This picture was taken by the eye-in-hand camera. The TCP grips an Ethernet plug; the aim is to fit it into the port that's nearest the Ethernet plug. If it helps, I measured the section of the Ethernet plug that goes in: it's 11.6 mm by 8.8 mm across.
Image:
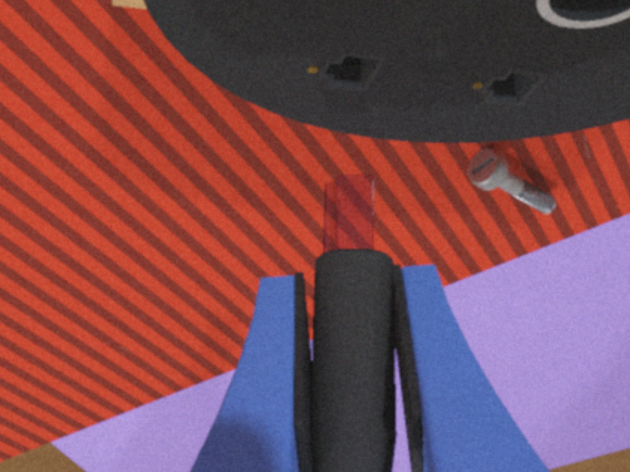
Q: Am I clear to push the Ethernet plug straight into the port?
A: Not yet. Swing the Ethernet plug's rear end 4° right and 2° away from the camera, pivoting on its tip. Twist it 18° clockwise, as seen from its rear end. Move the Ethernet plug 1.2 mm right and 0.6 mm away from the camera. Then guide it straight in.
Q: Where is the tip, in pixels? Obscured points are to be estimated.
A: (355, 187)
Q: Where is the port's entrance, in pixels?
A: (354, 72)
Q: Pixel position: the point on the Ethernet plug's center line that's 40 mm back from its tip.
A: (353, 415)
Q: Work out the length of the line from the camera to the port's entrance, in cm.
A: 18.2 cm
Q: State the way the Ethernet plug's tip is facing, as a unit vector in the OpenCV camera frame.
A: [0.00, -0.83, 0.55]
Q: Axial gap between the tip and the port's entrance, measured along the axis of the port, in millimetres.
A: 24.7 mm
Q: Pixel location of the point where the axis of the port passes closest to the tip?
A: (362, 188)
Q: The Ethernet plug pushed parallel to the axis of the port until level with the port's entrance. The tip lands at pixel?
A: (348, 71)
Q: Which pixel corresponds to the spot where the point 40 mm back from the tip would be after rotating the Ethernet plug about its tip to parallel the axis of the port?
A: (370, 417)
